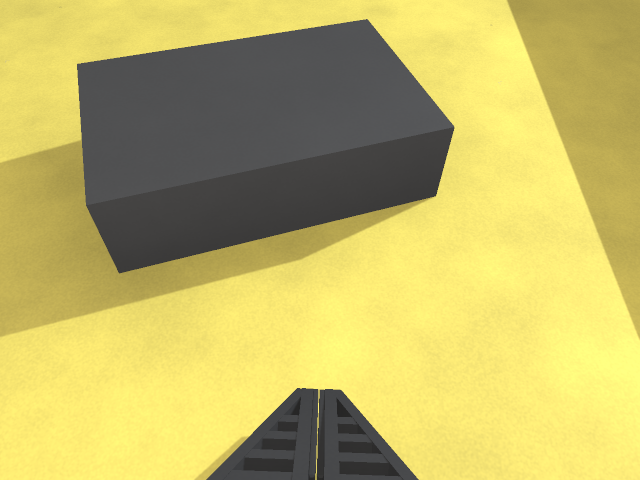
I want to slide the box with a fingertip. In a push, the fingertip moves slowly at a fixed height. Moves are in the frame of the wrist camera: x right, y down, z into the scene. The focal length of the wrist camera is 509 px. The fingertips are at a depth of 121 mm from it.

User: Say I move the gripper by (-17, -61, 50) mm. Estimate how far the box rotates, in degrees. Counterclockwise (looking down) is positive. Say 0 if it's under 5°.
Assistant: 0

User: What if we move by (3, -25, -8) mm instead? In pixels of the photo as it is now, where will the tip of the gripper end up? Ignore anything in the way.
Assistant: (330, 301)

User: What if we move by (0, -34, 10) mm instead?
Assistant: (318, 258)

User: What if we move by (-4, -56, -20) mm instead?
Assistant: (298, 153)
